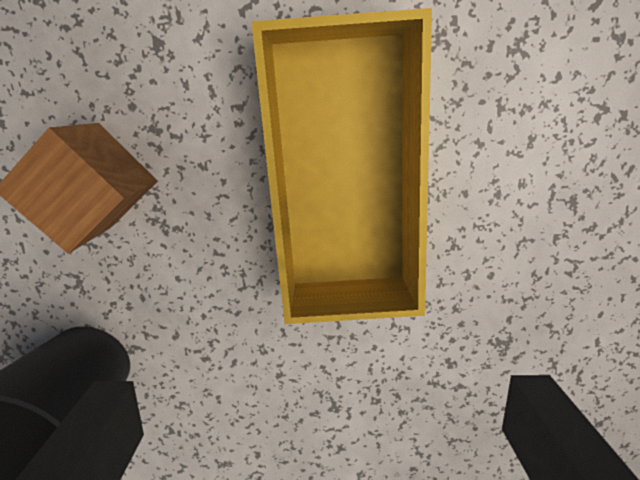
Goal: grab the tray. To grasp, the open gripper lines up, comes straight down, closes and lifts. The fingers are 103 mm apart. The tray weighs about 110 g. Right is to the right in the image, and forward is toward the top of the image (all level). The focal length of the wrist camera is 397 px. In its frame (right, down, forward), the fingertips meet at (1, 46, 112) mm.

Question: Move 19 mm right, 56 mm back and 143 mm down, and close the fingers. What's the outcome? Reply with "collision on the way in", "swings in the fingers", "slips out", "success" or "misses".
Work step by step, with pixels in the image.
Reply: Open fingertips: (271, 319) and (425, 317)
Their height above the table: 14 mm
Way in: clear.
Between the pads: nothing. They close 7 mm to the side of it.
Answer: misses
